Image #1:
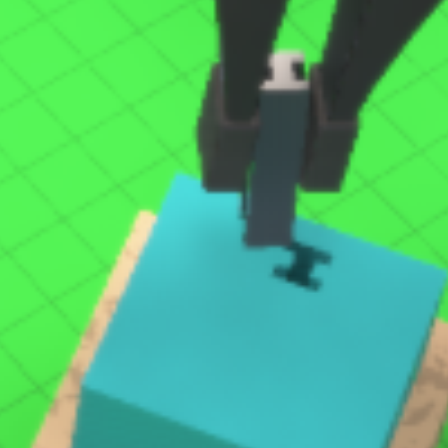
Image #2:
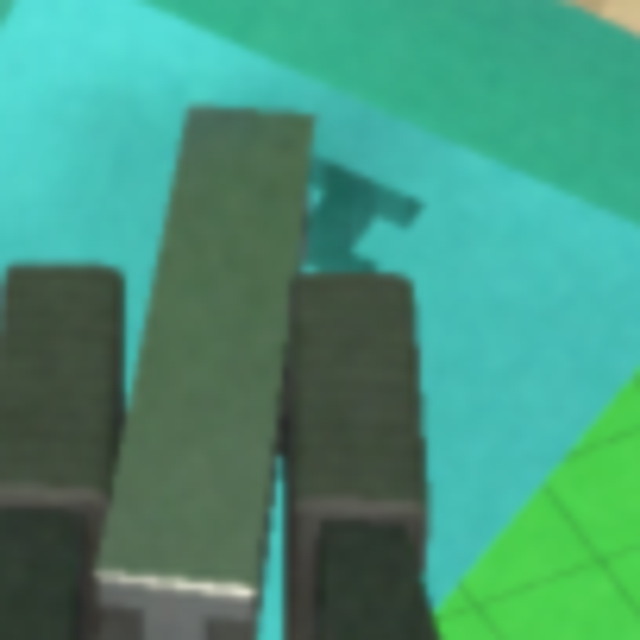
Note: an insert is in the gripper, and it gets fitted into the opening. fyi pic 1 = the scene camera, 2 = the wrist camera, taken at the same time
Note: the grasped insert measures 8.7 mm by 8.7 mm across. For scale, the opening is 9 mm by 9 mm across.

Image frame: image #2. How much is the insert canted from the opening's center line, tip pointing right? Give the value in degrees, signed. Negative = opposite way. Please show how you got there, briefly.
Tip at (249, 159)
30 mm back along its center line: (203, 449)
If it were straight, that would be at (230, 462)
The difference has a component of 27.6 px left
At about 16.76 px/mm, that's 27.6 / 16.76 = 1.6 mm
Its tail end leans asin(1.6 / 30) = 3° that way, so its tip points right
=> 3
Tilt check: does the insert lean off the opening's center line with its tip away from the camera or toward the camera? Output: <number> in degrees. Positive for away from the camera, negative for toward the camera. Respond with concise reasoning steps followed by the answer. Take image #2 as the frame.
Tip at (249, 159)
30 mm back along its center line: (203, 449)
If it were straight, that would be at (230, 462)
The difference has a component of 10.2 px toward the camera
At about 12.34 px/mm, that's 10.2 / 12.34 = 0.8 mm
Its tail end leans asin(0.8 / 30) = 2° that way, so its tip points away from the camera
=> 2
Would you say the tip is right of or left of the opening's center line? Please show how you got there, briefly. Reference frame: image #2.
Tip at (249, 159), opening at (337, 223)
Gap along the axis ≈ 2.0 mm
Pushed straight in, it lands at (250, 141)
Its miss has a component of 90.4 px left
Scale that way ≈ 14.36 px/mm
Offset = 90.4 / 14.36 = 6.3 mm
=> left
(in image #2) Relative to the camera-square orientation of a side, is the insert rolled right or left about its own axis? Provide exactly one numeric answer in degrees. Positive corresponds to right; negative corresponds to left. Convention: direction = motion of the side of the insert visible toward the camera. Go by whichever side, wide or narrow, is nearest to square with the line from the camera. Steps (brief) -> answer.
Across its tip, its midline runs from (186, 154) to (313, 164)
Square to the camera, that would run from (186, 149) to (312, 169)
So it's rolled about 6° left
=> -6
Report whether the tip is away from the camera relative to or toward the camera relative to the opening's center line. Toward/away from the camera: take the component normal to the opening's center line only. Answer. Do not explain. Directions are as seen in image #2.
toward
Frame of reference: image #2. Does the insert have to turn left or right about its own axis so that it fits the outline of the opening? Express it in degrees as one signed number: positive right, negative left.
26
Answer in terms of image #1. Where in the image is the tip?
(264, 228)
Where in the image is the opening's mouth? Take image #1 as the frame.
(302, 265)
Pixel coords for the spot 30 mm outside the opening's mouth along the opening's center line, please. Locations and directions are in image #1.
(324, 167)
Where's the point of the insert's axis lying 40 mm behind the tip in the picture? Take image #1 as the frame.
(280, 91)
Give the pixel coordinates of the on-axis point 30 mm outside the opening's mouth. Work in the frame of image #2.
(332, 527)
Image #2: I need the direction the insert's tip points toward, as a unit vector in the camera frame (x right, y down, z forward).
[0.19, -0.56, 0.81]
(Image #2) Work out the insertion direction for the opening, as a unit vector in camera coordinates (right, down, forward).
[0.13, -0.59, 0.80]
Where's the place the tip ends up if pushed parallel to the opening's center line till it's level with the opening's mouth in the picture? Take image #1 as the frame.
(263, 235)
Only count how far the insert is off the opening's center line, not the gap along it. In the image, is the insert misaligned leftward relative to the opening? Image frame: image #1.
Yes
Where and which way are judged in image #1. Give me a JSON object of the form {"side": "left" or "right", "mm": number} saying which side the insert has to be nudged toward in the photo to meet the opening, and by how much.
{"side": "right", "mm": 8.1}
